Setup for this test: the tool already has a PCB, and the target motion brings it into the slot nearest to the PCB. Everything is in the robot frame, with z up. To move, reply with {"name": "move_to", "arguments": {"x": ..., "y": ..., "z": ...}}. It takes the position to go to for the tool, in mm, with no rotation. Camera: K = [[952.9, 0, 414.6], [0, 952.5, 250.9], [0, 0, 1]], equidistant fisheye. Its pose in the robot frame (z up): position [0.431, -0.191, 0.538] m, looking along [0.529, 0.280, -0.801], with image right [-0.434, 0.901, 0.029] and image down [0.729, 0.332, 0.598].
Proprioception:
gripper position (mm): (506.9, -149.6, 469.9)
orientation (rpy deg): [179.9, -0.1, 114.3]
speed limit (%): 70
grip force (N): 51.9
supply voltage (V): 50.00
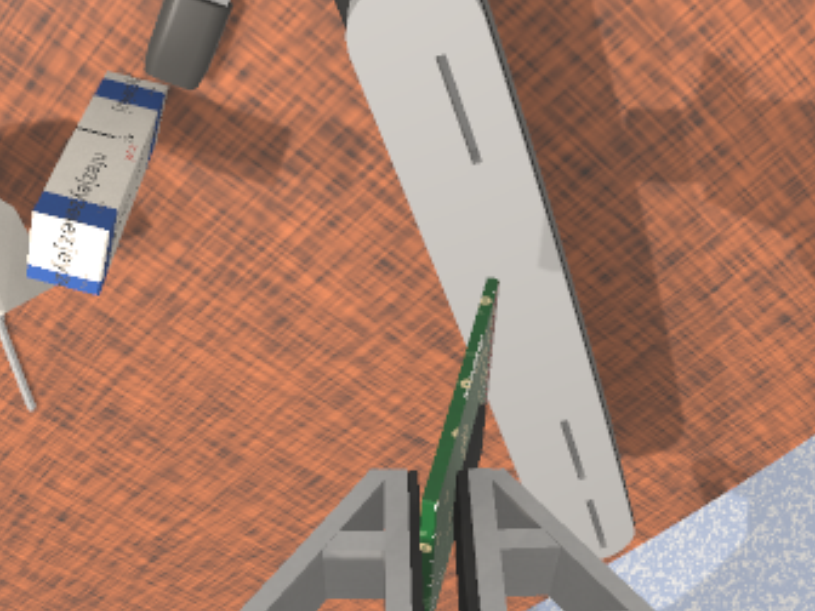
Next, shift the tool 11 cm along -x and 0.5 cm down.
{"name": "move_to", "arguments": {"x": 396.9, "y": -149.6, "z": 464.9}}
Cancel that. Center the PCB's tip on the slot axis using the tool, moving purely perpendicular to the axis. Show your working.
Now at (506.9, -149.6, 469.9)
Move by (0.7, 1.6, 0.0)
x: 506.9 + 0.7 = 507.6
y: -149.6 + 1.6 = -148.0
z: 469.9 + 0.0 = 469.9
Final answer: {"name": "move_to", "arguments": {"x": 507.6, "y": -148.0, "z": 469.9}}
